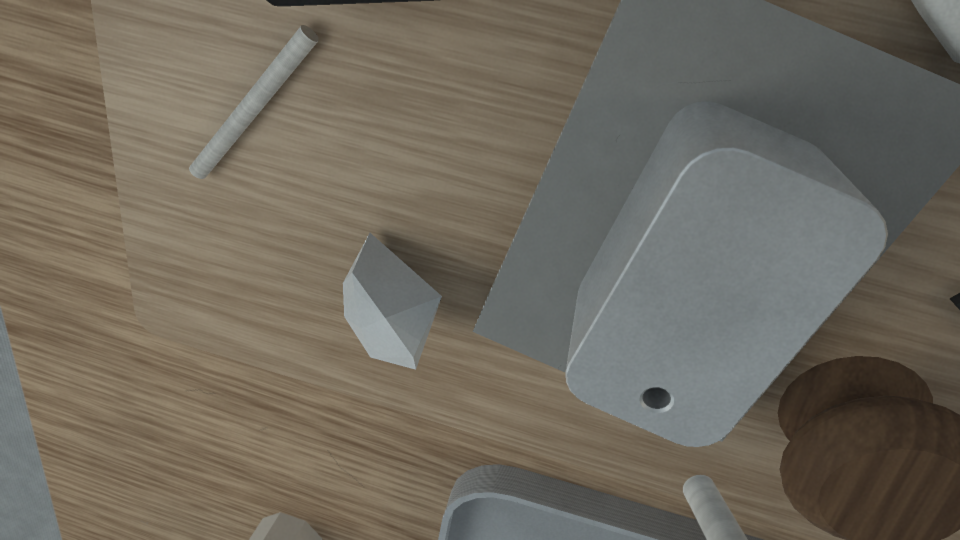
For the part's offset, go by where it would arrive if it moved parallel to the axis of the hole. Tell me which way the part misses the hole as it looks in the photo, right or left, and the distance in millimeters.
Right, 6.2 millimeters
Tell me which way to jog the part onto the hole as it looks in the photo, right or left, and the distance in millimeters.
Left, 6.2 millimeters
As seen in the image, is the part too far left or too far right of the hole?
Too far right
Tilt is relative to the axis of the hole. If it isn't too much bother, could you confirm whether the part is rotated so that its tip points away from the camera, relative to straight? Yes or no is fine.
Yes
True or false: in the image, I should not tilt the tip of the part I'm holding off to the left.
True
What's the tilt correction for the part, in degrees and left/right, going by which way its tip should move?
15° right
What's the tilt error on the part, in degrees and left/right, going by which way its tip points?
15° left
